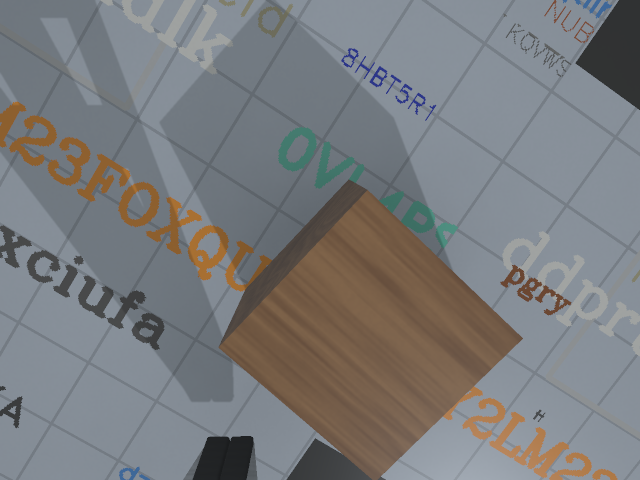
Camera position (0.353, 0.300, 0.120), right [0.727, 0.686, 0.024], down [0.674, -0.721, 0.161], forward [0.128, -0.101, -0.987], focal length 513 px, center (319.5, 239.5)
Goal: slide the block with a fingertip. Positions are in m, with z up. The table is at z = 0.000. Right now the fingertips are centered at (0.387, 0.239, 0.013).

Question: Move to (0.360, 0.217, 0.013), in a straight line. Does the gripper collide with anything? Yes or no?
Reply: No
